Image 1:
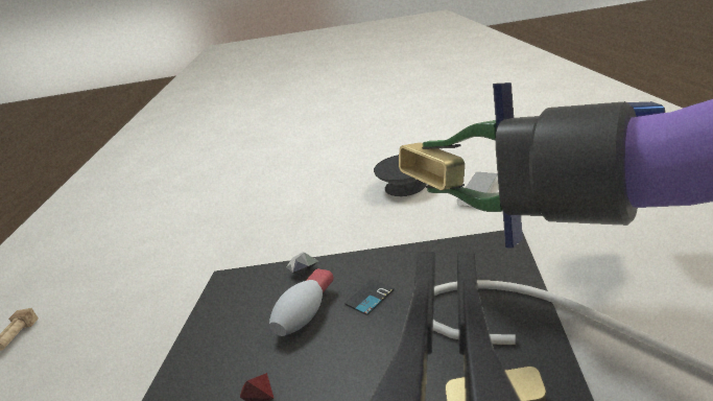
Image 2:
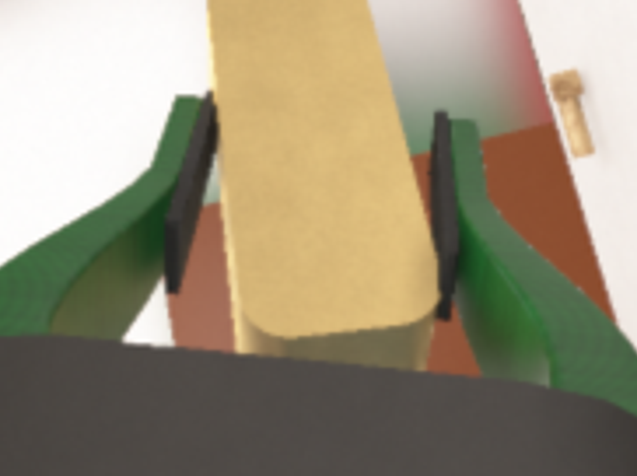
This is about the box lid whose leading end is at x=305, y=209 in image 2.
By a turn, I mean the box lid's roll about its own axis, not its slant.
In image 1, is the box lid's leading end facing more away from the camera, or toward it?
Toward
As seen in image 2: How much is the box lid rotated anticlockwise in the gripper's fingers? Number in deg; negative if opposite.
13
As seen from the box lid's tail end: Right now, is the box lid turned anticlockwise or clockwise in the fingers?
Anticlockwise
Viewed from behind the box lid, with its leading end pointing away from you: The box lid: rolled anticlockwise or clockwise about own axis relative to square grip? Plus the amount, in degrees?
Anticlockwise, 13°
